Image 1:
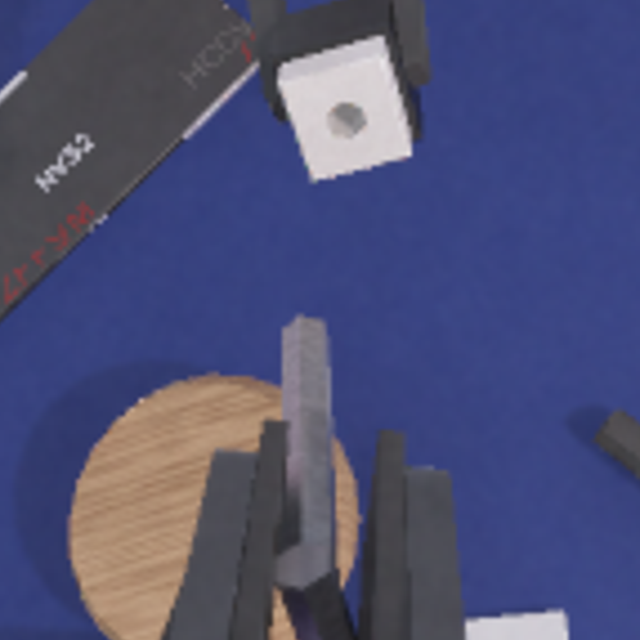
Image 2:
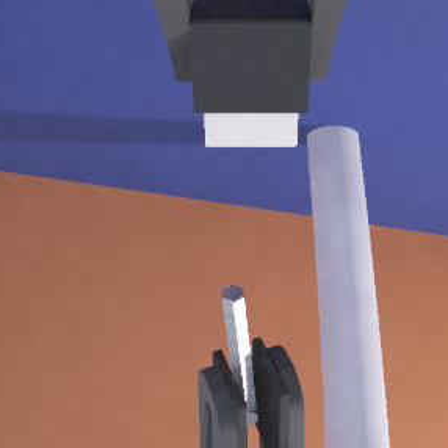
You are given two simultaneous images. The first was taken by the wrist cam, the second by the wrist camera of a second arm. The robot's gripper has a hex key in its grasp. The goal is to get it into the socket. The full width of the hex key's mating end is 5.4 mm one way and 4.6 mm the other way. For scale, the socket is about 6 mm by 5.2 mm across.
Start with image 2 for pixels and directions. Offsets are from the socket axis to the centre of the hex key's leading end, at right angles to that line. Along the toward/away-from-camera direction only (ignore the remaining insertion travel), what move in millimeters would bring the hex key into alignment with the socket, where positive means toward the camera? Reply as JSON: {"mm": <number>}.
{"mm": 3.3}
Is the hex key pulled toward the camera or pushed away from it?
pushed
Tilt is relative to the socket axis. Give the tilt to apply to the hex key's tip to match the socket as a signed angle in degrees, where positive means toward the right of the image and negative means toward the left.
+4°
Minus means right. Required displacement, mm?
-4.2 mm
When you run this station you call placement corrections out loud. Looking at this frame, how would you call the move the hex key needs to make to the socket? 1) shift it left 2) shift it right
2
